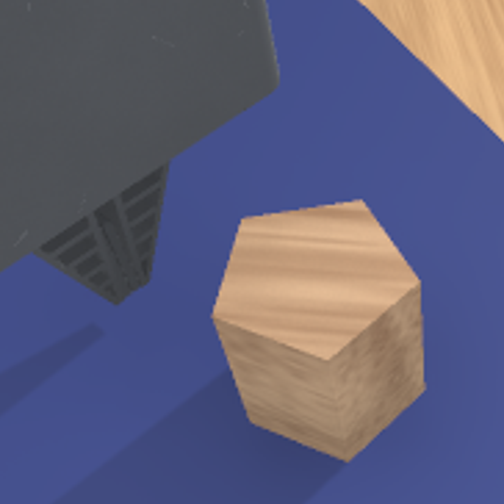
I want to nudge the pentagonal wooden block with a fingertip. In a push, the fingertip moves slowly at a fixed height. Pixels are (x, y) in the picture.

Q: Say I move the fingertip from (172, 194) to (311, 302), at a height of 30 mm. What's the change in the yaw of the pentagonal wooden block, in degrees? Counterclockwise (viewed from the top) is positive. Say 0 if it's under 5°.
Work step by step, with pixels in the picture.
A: In the picture, it goes mostly right.
The center of mass is at (324, 332). Projected to the push's height, it's at (320, 309).
The push's line passes through the center of mass.
Pushing right, through the center of mass, slides it with almost no turn.
Answer: 0
